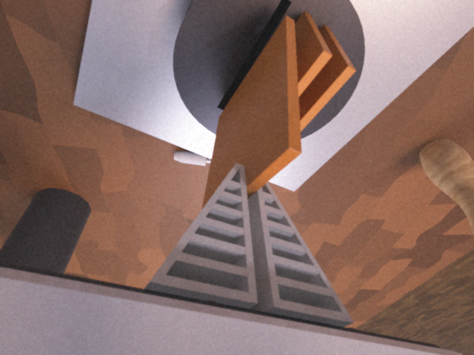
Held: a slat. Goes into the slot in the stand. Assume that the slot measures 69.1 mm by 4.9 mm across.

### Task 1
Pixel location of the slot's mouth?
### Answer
[249, 61]
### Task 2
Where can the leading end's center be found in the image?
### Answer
[250, 76]
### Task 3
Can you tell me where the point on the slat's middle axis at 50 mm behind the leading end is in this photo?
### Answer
[242, 151]
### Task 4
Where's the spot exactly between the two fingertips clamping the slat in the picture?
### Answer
[241, 178]
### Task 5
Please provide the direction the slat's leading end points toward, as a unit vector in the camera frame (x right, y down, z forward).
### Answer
[0.09, -0.80, 0.60]
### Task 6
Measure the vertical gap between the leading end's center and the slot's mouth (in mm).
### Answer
13.5 mm
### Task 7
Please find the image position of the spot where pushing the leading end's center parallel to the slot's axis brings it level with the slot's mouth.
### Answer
[249, 64]
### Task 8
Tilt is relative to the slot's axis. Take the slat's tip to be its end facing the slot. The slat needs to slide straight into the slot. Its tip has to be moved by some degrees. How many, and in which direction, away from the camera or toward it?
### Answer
8 degrees, away from the camera.
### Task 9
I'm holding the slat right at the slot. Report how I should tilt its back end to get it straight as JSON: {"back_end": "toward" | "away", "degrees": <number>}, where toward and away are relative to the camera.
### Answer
{"back_end": "toward", "degrees": 8}
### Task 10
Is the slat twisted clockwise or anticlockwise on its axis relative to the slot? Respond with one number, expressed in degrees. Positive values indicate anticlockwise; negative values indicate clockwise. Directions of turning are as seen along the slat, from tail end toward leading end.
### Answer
+1
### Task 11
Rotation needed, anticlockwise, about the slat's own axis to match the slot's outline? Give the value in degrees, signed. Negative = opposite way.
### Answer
-1
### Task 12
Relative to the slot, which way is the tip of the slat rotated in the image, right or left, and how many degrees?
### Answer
Right, 6 degrees
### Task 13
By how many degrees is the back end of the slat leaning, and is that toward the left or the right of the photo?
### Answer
6°, toward the left.
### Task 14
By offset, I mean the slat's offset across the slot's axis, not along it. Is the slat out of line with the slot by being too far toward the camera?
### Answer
No
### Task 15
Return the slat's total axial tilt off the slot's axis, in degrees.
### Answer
10 degrees
